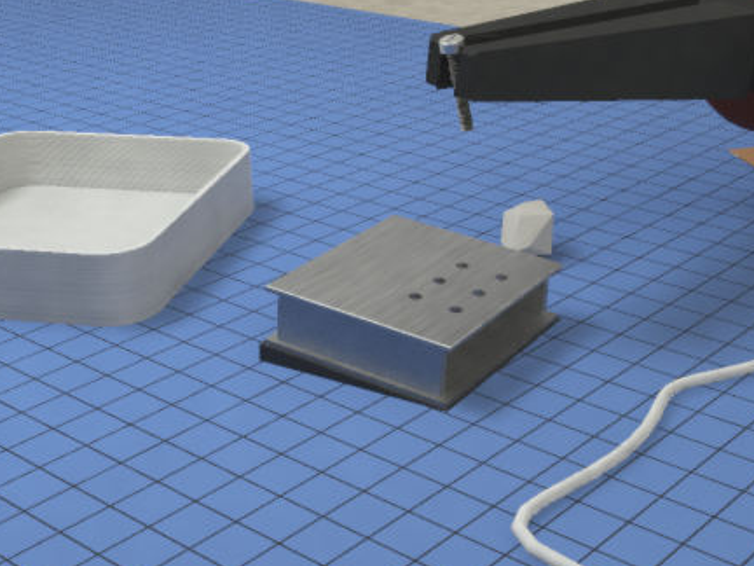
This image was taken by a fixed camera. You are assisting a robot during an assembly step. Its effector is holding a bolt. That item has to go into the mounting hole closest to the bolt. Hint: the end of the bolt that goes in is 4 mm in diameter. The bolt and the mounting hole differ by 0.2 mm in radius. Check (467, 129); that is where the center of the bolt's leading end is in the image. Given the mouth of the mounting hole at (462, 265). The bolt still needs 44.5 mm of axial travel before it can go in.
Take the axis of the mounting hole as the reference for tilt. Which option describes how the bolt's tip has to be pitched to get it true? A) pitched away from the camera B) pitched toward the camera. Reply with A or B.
B
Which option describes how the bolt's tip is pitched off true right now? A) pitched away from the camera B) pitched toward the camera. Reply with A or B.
A
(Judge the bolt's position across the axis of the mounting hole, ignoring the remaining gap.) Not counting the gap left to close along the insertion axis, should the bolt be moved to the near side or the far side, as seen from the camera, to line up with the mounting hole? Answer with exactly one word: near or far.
near
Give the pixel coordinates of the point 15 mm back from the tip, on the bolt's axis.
(459, 84)
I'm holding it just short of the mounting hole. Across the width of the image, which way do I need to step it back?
To the right.
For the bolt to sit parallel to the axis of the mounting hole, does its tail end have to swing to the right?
Yes
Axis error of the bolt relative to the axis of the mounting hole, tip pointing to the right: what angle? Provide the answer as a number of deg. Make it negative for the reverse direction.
+13.5
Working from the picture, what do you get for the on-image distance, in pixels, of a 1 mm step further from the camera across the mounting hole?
1.3
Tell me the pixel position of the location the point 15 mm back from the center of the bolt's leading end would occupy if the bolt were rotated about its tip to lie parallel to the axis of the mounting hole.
(471, 82)
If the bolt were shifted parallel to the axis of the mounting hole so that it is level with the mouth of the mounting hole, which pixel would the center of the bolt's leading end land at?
(457, 261)
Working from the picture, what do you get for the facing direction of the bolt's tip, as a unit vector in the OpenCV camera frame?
[0.18, 0.85, 0.49]
